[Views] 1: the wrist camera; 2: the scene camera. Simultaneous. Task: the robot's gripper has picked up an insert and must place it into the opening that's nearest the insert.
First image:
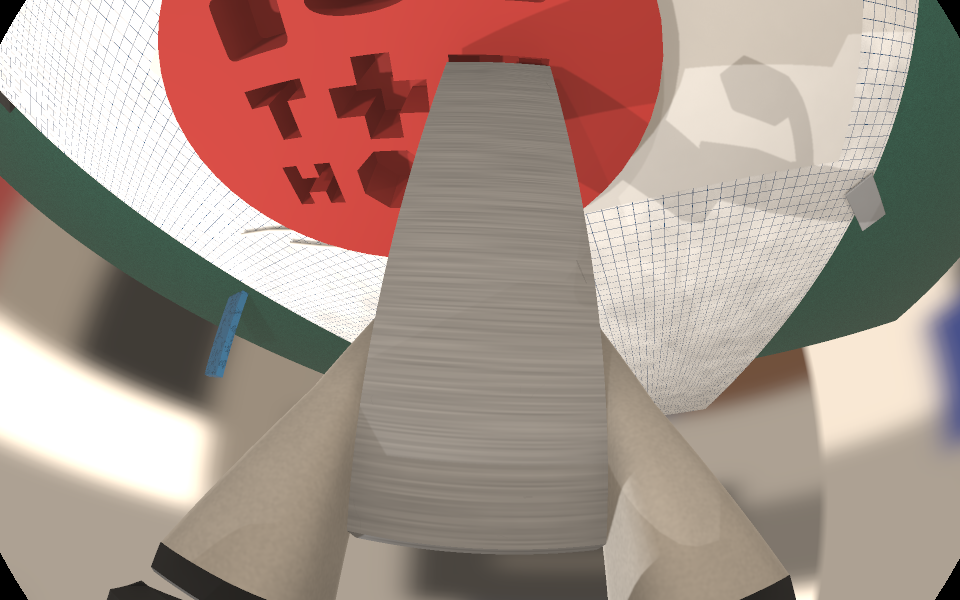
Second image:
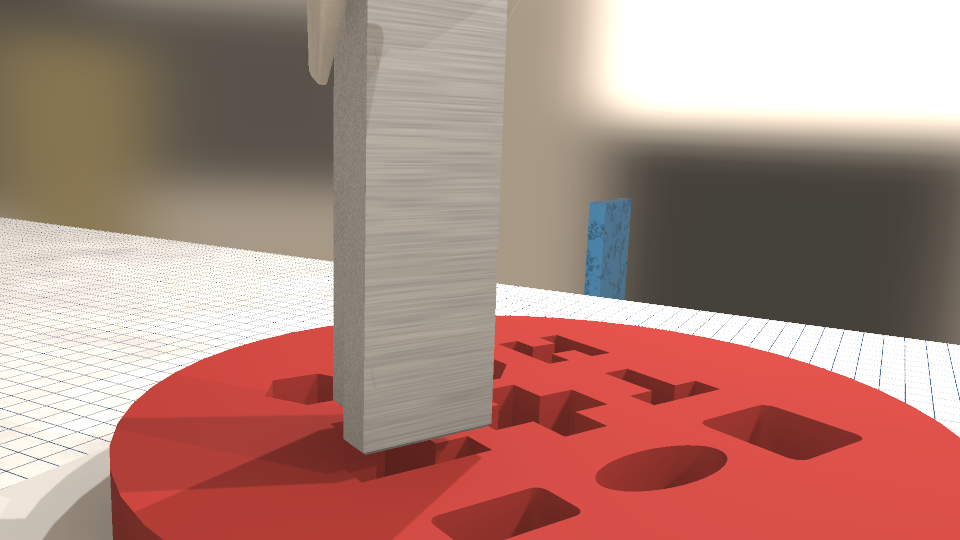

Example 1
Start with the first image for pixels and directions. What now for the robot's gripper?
It's lined up and straight, so guide it straight in.
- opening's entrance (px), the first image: (497, 96)
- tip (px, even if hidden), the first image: (496, 103)
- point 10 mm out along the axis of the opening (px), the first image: (496, 106)
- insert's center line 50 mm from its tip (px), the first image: (494, 174)
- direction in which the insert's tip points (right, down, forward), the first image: [0.05, -0.88, 0.47]
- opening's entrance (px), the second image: (392, 440)
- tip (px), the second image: (393, 418)
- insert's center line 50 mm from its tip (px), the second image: (395, 250)
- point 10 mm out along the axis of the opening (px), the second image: (392, 407)
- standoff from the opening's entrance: 6.8 mm
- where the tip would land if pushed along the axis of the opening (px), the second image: (392, 440)
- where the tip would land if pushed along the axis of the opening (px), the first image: (497, 96)
